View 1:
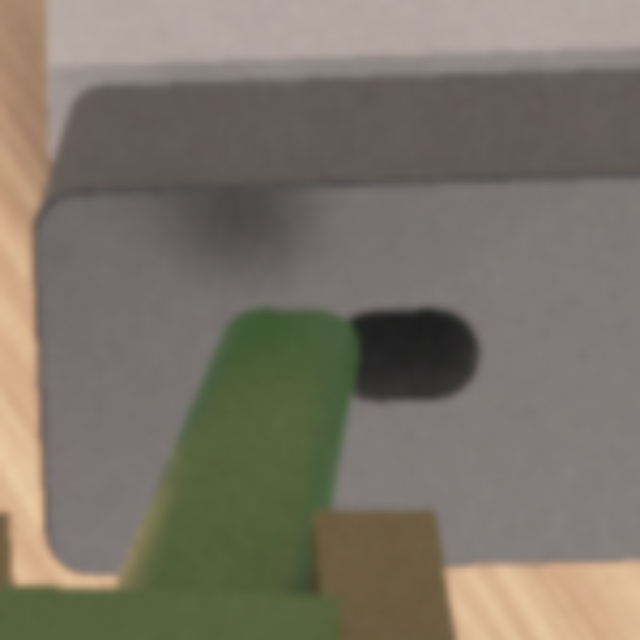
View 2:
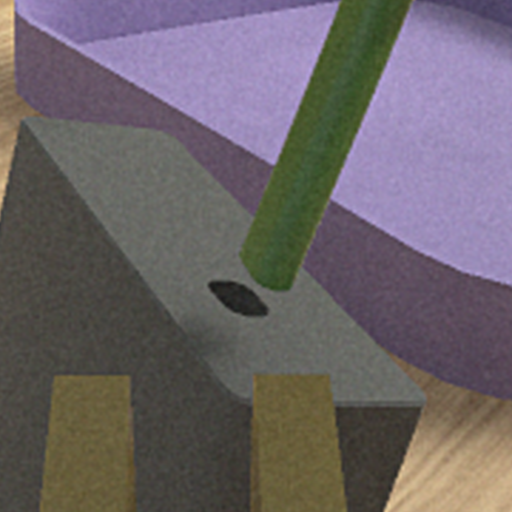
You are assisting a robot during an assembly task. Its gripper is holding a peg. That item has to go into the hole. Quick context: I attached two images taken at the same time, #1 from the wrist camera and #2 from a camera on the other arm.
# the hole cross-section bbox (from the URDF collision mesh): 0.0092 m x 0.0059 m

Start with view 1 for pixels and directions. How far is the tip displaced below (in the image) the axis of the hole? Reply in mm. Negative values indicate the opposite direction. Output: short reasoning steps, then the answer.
Tip at (289, 348), hole at (404, 355)
Gap along the axis ≈ 7.2 mm
Pushed straight in, it lands at (281, 321)
Its miss has a component of 33.7 px toward the top of the picture
Scale that way ≈ 15.93 px/mm
Offset = 33.7 / 15.93 = 2.1 mm
So: -2.1
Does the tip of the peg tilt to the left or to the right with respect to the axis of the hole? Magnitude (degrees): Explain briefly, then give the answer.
Tip at (289, 348)
30 mm back along its center line: (239, 516)
If it were straight, that would be at (330, 502)
The difference has a component of 90.3 px to the left
At about 22.51 px/mm, that's 90.3 / 22.51 = 4.0 mm
Its tail end leans asin(4.0 / 30) = 8° that way, so its tip points to the right
So: right, 8°
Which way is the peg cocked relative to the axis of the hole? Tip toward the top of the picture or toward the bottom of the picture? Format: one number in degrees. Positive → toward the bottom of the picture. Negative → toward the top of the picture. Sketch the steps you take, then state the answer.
Tip at (289, 348)
30 mm back along its center line: (239, 516)
If it were straight, that would be at (330, 502)
The difference has a component of 16.6 px toward the bottom of the picture
At about 21.63 px/mm, that's 16.6 / 21.63 = 0.8 mm
Its tail end leans asin(0.8 / 30) = 2° that way, so its tip points toward the top of the picture
So: -2
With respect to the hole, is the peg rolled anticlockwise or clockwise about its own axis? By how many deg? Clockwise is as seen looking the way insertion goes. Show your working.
Across its tip, its midline runs from (220, 346) to (358, 349)
Matched to the hole, that would run from (220, 348) to (358, 348)
So it's rolled about 1° clockwise
So: clockwise, 1°
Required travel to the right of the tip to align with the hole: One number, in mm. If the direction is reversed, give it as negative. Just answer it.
7.6
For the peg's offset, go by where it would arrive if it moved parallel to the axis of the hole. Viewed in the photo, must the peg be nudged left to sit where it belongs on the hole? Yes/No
No
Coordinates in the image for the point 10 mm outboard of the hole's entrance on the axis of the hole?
(424, 395)
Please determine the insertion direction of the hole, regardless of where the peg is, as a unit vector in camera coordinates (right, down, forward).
[0.01, -0.18, 0.98]
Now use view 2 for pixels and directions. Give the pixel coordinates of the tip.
(265, 270)
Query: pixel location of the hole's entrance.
(238, 298)
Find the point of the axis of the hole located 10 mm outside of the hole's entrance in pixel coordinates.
(262, 218)
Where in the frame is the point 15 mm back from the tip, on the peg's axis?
(315, 149)
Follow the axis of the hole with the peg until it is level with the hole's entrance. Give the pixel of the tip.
(247, 329)
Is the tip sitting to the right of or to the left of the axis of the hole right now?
right
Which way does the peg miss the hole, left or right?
right
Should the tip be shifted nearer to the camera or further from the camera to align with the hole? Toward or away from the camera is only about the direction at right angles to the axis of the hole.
further
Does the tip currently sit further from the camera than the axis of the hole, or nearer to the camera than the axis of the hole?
nearer
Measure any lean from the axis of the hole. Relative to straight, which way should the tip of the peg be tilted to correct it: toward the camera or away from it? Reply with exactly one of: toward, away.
toward
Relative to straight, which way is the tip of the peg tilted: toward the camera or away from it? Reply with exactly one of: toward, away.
away
